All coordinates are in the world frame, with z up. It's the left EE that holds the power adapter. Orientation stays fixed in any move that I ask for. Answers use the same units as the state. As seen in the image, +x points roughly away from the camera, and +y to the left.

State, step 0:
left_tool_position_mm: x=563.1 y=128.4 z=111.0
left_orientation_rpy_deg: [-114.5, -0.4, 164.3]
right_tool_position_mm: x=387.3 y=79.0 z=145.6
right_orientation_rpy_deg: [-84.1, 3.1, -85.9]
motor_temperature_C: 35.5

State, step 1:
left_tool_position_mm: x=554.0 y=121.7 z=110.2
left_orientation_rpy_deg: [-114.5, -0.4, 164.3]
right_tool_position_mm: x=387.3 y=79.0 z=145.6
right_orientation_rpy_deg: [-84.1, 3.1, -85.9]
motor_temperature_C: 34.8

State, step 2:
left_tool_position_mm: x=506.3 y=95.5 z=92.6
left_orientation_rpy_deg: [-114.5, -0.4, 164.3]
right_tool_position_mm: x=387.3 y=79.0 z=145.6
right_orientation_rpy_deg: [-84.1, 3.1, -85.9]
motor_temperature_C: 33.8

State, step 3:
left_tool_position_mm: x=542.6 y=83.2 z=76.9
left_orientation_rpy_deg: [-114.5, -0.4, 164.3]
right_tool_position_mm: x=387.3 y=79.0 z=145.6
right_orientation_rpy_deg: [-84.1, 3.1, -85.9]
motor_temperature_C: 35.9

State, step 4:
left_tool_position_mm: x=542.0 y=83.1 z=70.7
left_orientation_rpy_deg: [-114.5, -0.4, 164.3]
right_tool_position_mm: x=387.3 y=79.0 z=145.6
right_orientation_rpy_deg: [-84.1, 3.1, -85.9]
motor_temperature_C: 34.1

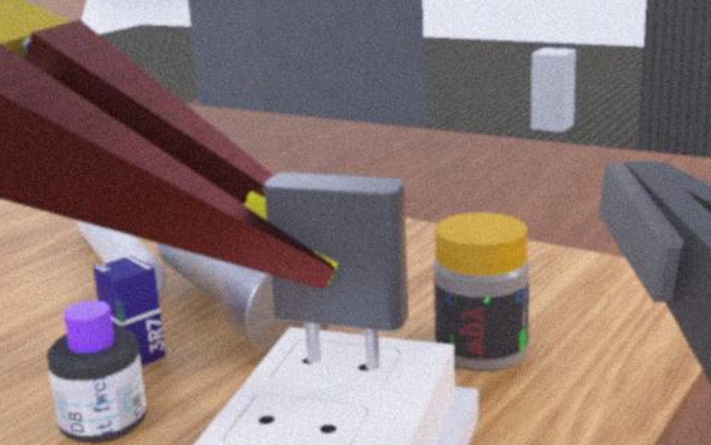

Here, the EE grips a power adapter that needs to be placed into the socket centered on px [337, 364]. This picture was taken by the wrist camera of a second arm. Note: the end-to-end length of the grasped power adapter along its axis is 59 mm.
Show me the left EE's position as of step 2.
x=506.3 y=95.5 z=92.6
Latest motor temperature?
34.1 C
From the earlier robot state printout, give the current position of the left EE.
x=542.0 y=83.1 z=70.7
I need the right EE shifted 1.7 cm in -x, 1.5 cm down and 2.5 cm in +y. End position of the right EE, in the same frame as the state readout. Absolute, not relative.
x=370.3 y=104.0 z=130.6
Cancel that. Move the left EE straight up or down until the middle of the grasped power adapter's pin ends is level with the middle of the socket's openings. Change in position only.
x=0.0 y=0.0 z=-7.4
